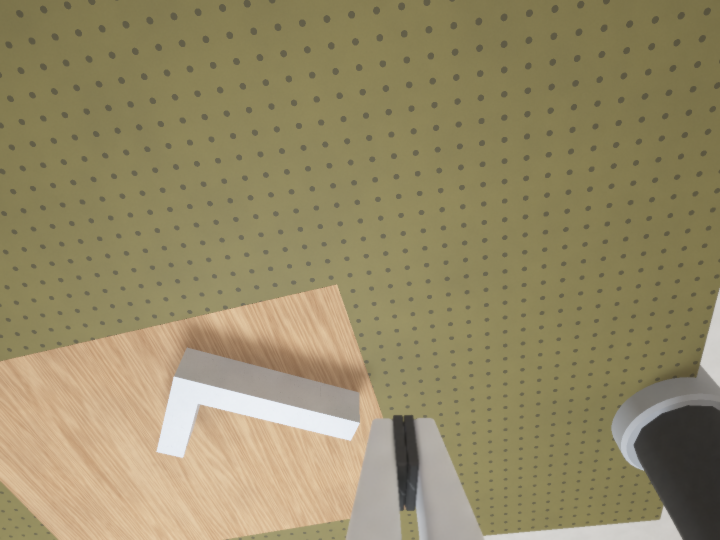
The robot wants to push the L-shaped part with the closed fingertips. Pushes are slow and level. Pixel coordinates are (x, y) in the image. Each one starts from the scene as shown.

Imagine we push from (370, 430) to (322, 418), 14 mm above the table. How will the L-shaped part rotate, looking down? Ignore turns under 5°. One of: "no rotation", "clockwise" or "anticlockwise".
no rotation

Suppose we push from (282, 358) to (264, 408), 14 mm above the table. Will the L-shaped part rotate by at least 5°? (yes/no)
yes

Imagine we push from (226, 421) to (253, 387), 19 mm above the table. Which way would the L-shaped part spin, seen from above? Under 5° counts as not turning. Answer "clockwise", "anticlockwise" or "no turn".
no turn
